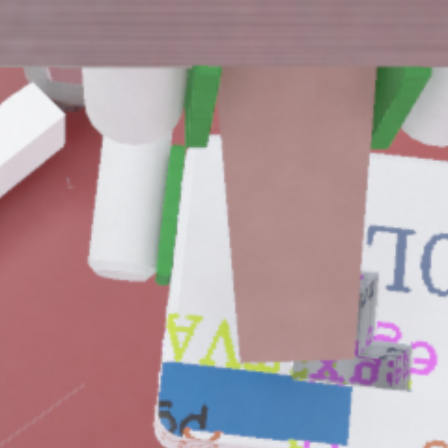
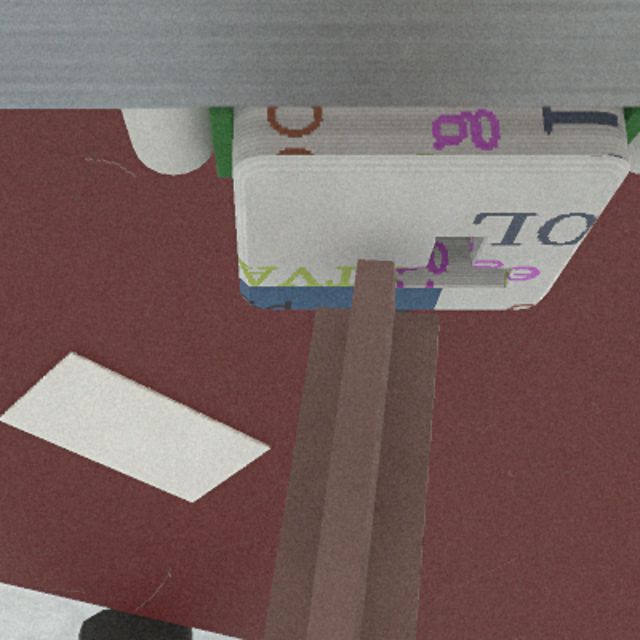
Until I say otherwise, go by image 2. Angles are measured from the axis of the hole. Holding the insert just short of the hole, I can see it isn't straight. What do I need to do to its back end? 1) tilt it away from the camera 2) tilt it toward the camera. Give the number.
1
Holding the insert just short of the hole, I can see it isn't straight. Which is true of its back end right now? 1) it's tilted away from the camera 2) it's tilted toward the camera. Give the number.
2
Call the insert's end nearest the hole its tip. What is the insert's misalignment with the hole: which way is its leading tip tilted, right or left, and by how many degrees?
Right, 6 degrees
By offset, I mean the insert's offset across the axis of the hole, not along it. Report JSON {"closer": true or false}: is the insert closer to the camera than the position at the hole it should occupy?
{"closer": true}
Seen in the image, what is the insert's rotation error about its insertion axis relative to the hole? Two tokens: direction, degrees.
anticlockwise 7
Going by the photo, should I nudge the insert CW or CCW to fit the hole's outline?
Nudge it 7° CW.
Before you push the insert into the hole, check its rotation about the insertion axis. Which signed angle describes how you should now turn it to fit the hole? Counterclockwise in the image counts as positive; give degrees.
-7°
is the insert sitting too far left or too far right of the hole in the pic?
too far left
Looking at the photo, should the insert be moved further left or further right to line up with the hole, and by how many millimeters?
Further right, 9.0 mm
